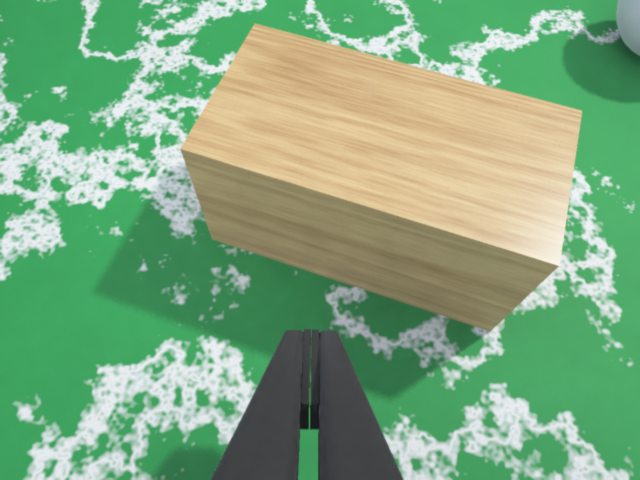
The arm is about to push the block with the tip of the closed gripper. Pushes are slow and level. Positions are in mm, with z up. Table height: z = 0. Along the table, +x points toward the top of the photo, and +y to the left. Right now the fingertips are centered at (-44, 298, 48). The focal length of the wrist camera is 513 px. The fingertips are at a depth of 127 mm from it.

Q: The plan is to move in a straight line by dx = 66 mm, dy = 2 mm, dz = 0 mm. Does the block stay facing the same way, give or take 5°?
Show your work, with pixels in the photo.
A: The push goes from (311, 340) to (305, 130).
In the photo, it goes mostly up.
The center of mass is at (376, 182). Projected to the push's height, it's at (384, 144).
The push's line passes left of the center of mass.
Pushing up, left of the center of mass, turns it clockwise.
Answer: No

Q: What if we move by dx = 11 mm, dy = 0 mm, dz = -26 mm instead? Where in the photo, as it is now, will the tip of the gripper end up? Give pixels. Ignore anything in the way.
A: (310, 329)

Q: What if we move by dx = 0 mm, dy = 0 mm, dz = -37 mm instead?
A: (310, 375)

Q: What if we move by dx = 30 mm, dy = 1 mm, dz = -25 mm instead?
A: (308, 269)
